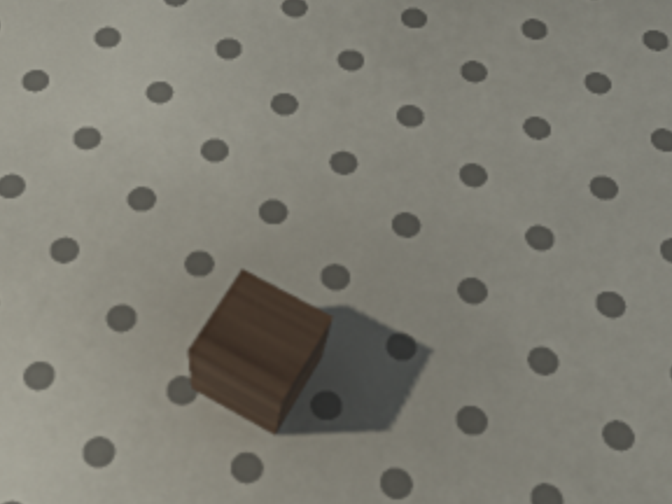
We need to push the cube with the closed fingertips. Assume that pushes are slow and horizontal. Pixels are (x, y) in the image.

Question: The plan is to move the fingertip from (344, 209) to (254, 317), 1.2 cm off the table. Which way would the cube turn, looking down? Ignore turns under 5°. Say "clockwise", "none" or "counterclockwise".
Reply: counterclockwise
